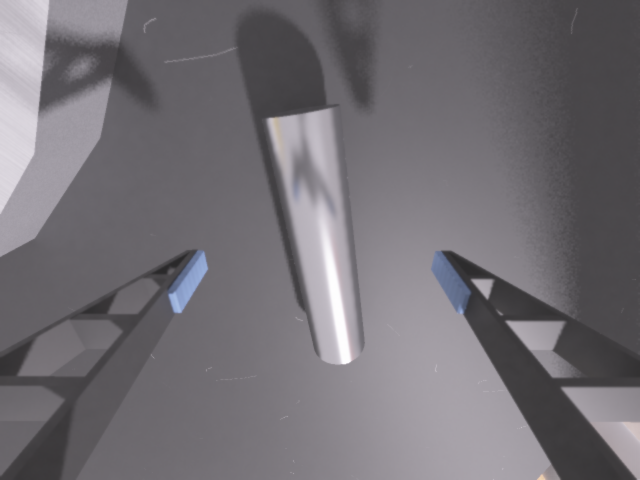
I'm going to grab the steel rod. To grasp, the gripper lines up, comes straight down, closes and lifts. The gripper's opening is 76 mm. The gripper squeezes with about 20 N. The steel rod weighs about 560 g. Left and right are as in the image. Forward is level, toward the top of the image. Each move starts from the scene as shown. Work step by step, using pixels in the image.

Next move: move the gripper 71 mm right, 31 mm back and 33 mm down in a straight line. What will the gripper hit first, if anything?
Path of the gripper's tip: [319, 259] to [464, 276]
Height above the table: 43 mm to 10 mm
After 42 mm, a finger hits the steel rod at [311, 263].
Answer: The steel rod

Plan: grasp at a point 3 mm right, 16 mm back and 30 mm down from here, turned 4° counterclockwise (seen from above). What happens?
Open fingertips: [243, 258] and [409, 248]
Their height above the table: 13 mm
Way in: clear.
The fingers overlap it by 15 mm from their tips.
Width at the pads: 28 mm
Once gripped, the pads press on it head-on.
Weight: about 560 g
Center of mass: [323, 251], 2 mm horizontally from the middle of where it's gripped
The pads can hold that.
Answer: It's held firmly, and lifts cleanly.

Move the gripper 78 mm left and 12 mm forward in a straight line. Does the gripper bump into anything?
Path of the gripper's tip: [319, 259] to [71, 227]
Height above the table: 43 mm to 43 mm
Nothing is in the way.
Answer: No

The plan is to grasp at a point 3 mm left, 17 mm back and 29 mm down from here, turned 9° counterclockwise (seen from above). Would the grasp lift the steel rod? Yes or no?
Open fingertips: [231, 268] and [396, 246]
Their height above the table: 14 mm
Way in: clear.
The fingers overlap it by 14 mm from their tips.
Width at the pads: 27 mm
Once gripped, the pads press on it about 5° from head-on.
Weight: about 560 g
Center of mass: [323, 251], 2 mm horizontally from the middle of where it's gripped
The pads can hold that.
Answer: Yes

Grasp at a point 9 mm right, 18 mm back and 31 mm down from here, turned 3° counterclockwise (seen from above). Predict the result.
Open fingertips: [257, 260] and [422, 252]
Their height above the table: 12 mm
Way in: clear.
The fingers overlap it by 16 mm from their tips.
Width at the pads: 28 mm
Once gripped, the pads press on it about 5° from head-on.
Weight: about 560 g
Center of mass: [323, 251], 4 mm horizontally from the middle of where it's gripped
The pads can hold that.
Answer: It's held firmly, and lifts cleanly.
